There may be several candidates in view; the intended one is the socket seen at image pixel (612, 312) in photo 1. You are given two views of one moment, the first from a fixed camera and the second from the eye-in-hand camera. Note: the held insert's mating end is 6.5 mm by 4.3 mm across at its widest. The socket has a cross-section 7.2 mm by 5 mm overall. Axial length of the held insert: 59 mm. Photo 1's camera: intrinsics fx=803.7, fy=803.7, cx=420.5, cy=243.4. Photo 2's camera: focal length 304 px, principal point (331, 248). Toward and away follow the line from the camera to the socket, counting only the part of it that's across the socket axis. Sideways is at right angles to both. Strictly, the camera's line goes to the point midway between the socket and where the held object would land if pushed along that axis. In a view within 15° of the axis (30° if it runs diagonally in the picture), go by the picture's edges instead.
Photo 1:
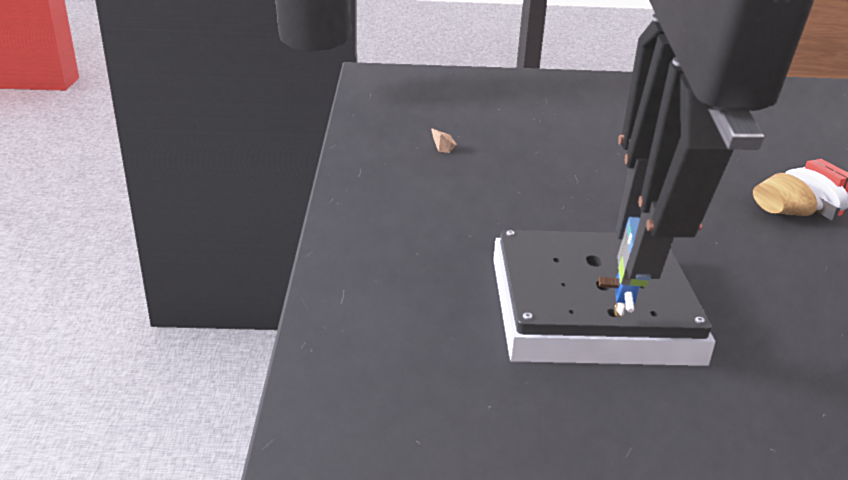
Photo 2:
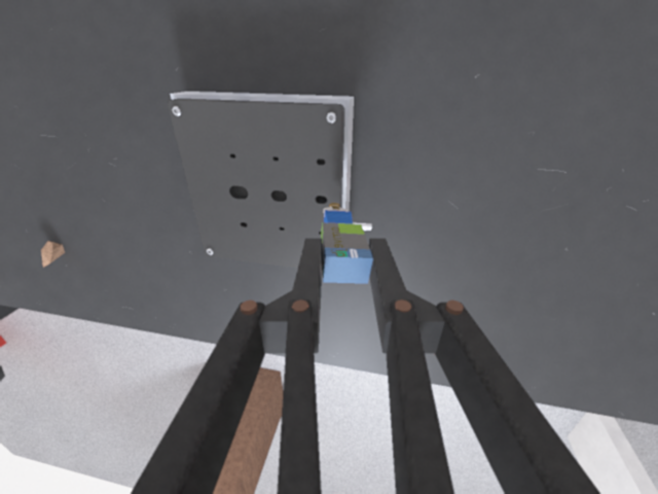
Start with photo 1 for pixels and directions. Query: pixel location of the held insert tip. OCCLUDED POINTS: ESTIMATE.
(618, 312)
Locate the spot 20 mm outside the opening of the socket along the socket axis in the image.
(618, 281)
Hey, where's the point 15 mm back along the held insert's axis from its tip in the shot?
(624, 293)
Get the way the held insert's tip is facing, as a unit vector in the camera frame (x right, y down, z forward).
[-0.02, 0.68, 0.73]
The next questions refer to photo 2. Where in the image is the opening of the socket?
(321, 199)
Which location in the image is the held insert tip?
(334, 206)
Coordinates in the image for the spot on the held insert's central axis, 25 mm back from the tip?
(338, 228)
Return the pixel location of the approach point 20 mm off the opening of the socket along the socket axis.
(312, 214)
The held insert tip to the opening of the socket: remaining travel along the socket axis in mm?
7.1 mm
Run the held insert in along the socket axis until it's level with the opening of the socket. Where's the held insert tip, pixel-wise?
(336, 201)
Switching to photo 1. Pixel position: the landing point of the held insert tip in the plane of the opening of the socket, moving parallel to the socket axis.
(616, 323)
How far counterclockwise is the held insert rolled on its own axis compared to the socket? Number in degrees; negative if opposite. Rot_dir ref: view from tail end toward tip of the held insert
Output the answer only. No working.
-5
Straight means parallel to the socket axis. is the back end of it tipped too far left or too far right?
right
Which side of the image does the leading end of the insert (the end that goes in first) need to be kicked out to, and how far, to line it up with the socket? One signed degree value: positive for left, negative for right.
-4°
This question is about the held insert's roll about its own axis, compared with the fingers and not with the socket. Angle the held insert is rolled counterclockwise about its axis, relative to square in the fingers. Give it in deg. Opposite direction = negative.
-6
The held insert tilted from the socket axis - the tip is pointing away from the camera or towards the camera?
away
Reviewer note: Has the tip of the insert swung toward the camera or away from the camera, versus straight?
The tip has swung 16° away from the camera.
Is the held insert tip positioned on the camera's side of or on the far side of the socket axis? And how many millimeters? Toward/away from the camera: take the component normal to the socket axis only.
8.8 mm to the camera's side
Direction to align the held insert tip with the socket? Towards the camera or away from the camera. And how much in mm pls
8.8 mm away
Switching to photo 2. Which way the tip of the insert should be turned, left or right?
It should be turned to the right.
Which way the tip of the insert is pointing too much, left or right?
It points too much to the left.
